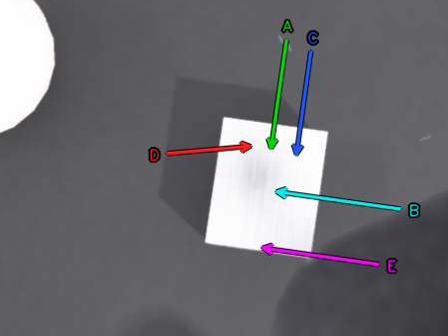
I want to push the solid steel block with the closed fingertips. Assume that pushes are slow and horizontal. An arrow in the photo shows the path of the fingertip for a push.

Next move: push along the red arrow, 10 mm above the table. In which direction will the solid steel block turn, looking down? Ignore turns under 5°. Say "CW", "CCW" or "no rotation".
CW
